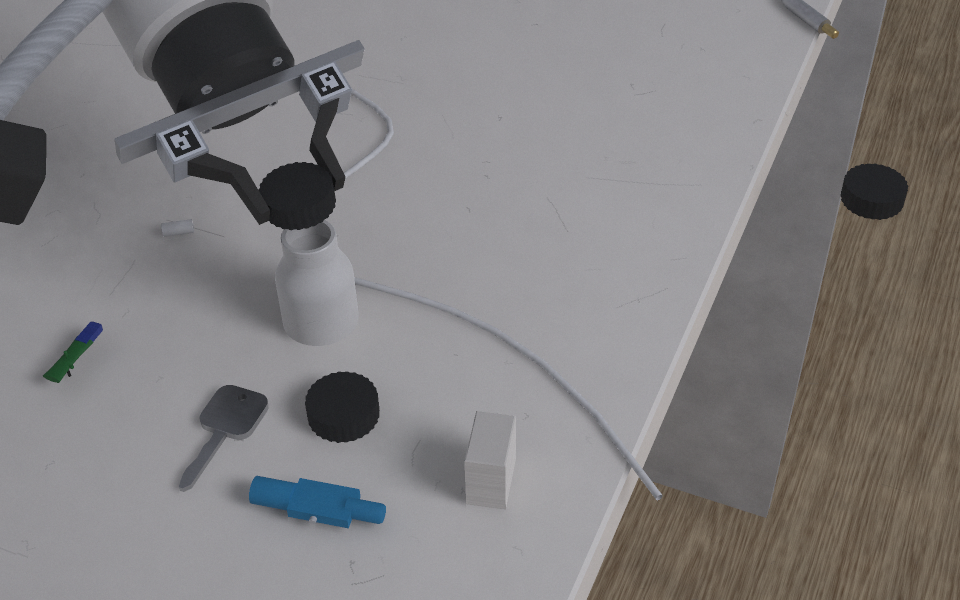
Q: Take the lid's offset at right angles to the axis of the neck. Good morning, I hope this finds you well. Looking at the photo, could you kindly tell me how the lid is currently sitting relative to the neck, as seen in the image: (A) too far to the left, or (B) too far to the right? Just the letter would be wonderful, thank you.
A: A
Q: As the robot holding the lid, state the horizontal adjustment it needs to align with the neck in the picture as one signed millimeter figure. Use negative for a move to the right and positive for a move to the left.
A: -1.7 mm
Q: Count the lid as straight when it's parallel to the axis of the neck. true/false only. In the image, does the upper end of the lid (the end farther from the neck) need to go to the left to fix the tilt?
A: false
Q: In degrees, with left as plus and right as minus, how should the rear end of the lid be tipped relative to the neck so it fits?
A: -3°
